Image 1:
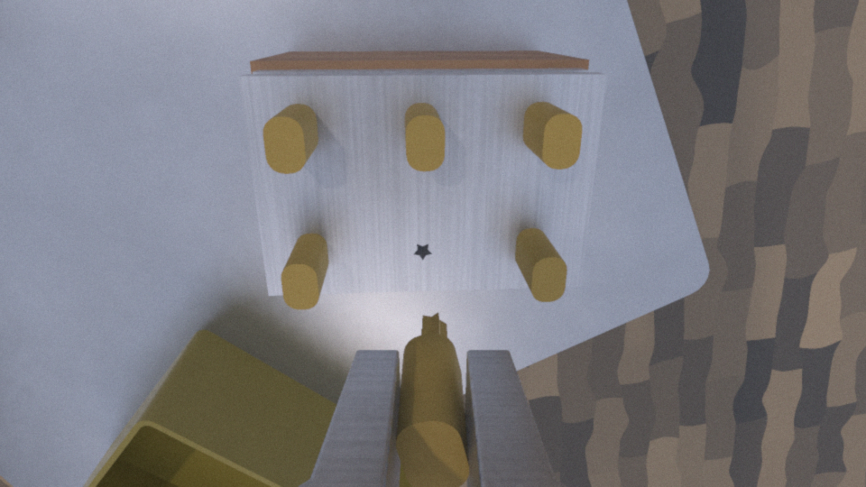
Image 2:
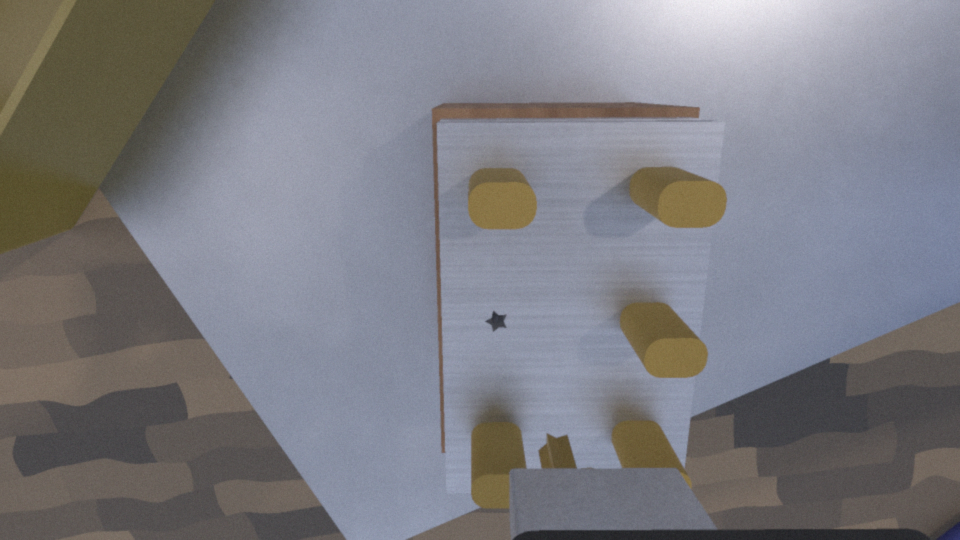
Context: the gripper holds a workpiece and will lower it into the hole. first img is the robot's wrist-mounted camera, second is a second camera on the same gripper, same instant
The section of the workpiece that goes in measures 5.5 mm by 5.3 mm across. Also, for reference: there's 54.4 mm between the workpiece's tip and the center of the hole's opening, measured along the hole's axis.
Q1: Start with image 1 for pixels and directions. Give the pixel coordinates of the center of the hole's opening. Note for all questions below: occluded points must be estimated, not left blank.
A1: (422, 251)
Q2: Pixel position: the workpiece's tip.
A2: (433, 322)
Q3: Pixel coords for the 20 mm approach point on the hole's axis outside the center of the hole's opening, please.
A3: (425, 280)
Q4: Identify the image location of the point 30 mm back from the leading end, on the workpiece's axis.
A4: (433, 424)
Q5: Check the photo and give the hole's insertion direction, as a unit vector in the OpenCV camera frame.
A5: [-0.06, -0.38, 0.92]
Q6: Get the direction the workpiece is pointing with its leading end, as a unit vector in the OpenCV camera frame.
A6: [0.00, -0.40, 0.92]
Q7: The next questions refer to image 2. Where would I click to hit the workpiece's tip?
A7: (555, 446)
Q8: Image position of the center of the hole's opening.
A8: (496, 321)
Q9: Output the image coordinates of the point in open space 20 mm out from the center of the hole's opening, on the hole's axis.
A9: (500, 355)
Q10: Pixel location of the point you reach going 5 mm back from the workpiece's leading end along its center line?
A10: (559, 463)
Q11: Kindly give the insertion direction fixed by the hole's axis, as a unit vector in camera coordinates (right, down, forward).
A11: [-0.02, -0.30, 0.95]
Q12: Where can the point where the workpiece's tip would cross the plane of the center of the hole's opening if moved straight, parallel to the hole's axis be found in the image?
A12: (525, 320)
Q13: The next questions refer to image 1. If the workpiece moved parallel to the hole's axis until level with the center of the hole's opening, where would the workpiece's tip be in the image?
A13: (422, 229)
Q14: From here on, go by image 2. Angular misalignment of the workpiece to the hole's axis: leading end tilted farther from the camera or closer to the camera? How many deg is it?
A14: farther, 4°
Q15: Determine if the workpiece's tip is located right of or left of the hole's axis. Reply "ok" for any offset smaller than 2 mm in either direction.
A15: right
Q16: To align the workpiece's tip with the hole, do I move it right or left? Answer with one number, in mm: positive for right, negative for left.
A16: -7.2
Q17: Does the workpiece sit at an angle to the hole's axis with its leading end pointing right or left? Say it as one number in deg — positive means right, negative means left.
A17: 0
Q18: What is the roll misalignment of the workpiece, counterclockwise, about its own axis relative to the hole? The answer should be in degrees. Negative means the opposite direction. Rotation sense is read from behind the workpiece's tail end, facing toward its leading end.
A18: 13
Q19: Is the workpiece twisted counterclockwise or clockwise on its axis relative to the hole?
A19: counterclockwise
